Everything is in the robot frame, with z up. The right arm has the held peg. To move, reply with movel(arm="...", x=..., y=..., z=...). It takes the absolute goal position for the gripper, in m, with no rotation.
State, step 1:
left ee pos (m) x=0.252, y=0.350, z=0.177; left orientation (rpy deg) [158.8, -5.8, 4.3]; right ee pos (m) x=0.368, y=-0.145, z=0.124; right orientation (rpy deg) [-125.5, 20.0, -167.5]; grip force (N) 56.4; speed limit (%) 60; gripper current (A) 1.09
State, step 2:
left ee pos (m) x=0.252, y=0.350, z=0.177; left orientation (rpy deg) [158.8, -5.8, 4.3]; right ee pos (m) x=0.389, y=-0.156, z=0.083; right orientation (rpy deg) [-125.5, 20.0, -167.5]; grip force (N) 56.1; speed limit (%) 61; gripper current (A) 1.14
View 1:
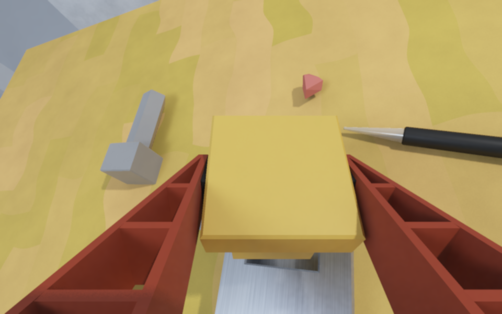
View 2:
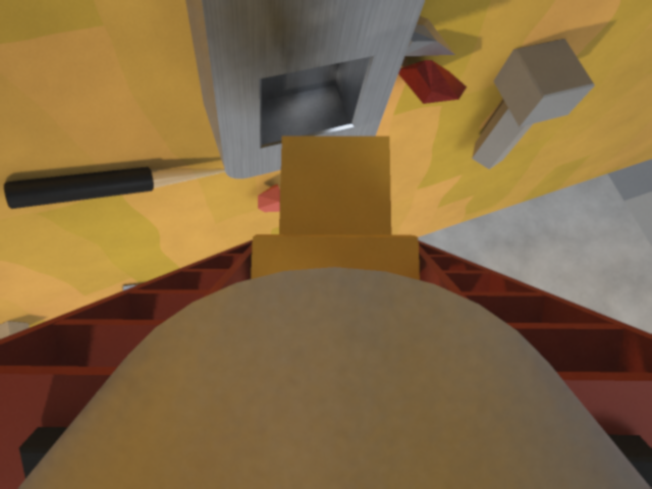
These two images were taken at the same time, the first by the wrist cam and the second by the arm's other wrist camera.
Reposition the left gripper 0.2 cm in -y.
movel(arm="left", x=0.252, y=0.348, z=0.177)
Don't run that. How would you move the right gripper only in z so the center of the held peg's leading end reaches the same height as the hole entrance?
movel(arm="right", x=0.389, y=-0.156, z=0.057)
